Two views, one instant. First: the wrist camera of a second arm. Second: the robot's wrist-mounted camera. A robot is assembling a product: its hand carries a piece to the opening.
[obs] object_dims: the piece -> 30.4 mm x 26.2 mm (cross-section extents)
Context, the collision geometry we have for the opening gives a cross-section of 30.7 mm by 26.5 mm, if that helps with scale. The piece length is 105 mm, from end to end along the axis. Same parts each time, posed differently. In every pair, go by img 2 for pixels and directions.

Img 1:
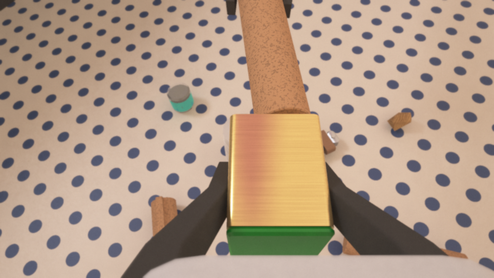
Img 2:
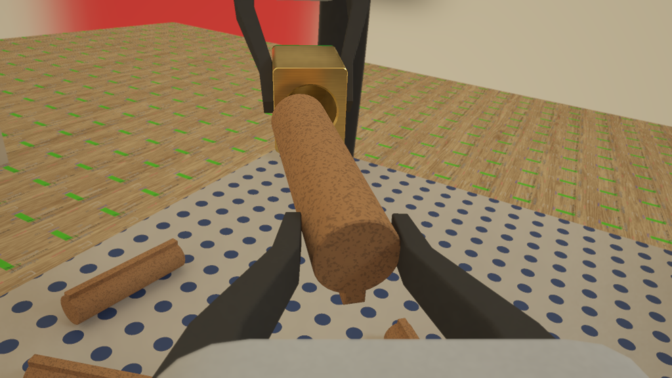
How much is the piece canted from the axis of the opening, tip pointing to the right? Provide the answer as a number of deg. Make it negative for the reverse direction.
-5.7

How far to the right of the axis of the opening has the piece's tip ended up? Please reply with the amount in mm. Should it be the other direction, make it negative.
-6.2
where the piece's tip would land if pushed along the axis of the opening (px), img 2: (297, 113)
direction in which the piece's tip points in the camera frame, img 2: [-0.23, -0.50, 0.84]
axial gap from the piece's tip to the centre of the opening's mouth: 9.1 mm

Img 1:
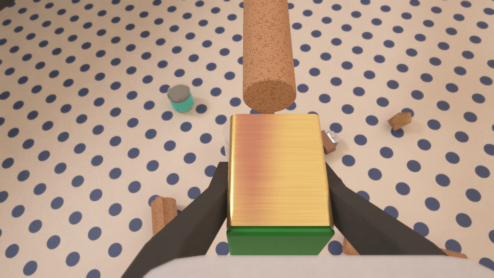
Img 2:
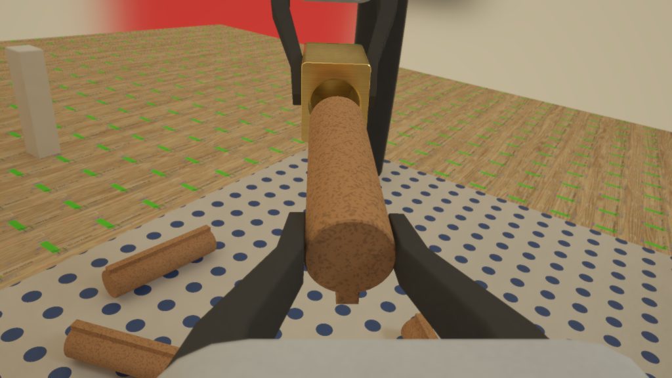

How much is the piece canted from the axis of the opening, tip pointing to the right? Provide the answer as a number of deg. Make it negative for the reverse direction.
0.0

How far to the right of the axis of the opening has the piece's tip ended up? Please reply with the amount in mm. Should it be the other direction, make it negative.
0.0

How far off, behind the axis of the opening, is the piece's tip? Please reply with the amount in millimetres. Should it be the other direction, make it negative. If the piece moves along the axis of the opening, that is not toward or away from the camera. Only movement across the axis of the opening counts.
0.0
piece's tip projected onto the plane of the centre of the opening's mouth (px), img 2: (334, 104)
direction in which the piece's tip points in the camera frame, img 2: [-0.04, -0.49, 0.87]
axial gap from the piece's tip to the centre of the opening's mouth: 25.1 mm

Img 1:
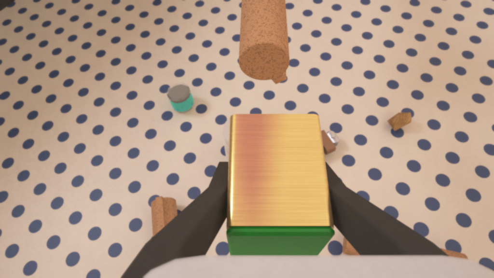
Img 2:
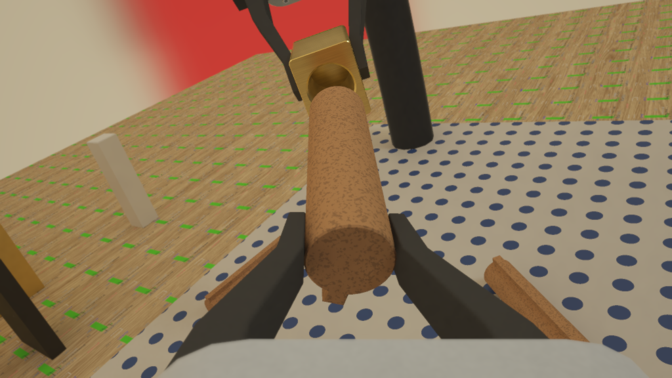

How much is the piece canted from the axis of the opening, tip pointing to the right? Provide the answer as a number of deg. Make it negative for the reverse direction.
+0.4

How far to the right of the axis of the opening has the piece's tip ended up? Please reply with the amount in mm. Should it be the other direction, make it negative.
+1.7

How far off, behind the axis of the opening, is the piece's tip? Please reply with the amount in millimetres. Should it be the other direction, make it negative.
-2.2
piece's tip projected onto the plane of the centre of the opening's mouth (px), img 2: (333, 83)
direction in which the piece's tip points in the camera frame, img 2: [-0.03, -0.54, 0.84]
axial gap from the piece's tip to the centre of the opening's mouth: 46.3 mm
